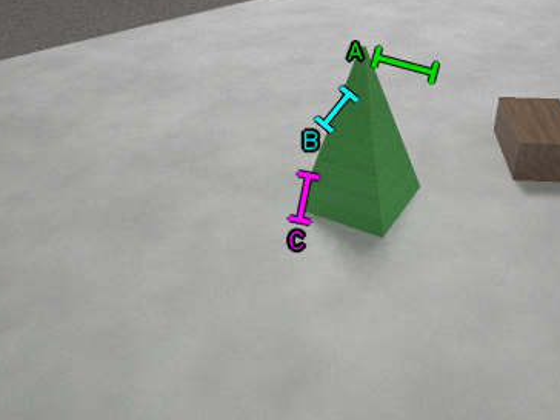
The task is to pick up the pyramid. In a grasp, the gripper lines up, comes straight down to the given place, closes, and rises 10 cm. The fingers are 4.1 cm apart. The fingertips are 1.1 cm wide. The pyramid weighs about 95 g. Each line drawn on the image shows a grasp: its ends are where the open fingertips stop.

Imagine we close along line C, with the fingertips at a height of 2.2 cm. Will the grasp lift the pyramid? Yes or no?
No
